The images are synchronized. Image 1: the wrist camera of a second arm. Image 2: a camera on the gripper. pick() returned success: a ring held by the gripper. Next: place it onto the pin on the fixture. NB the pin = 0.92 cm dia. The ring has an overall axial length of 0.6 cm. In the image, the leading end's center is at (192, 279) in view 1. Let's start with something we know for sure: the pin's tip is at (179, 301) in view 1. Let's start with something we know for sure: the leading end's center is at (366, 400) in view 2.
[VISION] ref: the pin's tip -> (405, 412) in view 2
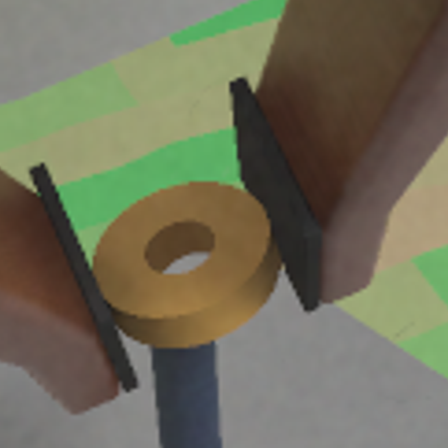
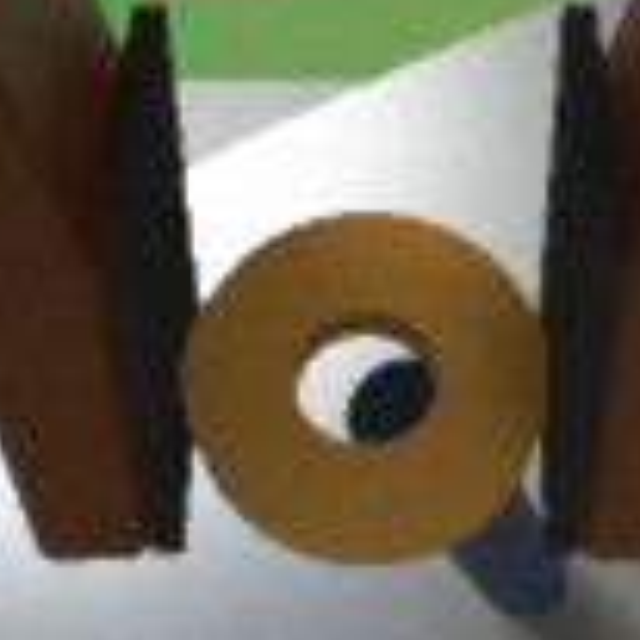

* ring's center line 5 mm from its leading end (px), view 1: (182, 254)
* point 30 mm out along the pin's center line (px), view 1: (165, 129)
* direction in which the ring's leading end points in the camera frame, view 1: [0.29, 0.67, 0.69]
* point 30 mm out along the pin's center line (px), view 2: (300, 272)
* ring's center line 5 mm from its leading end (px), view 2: (366, 382)
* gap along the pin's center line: 3.4 mm
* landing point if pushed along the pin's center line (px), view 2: (376, 413)
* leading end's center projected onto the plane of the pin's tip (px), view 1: (194, 297)
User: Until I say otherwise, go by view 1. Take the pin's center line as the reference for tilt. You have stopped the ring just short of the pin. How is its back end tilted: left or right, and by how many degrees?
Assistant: Left, 13°
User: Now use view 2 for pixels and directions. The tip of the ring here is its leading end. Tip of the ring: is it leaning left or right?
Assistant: Left.
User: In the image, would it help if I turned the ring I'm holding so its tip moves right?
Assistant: Yes
